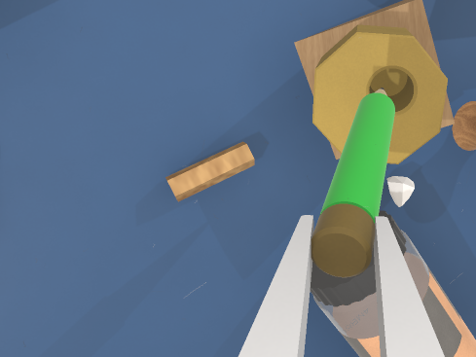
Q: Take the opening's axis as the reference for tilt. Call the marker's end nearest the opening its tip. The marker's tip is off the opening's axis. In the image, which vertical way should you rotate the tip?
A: Down
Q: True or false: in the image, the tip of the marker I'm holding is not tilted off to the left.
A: True
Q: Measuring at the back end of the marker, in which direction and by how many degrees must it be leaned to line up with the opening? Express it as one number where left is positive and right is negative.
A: -6.6°
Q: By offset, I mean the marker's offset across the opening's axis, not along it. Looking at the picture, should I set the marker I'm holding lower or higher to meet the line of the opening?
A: lower
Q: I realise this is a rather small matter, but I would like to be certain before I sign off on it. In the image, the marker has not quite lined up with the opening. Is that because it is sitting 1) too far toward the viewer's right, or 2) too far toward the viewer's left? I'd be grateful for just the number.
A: 2
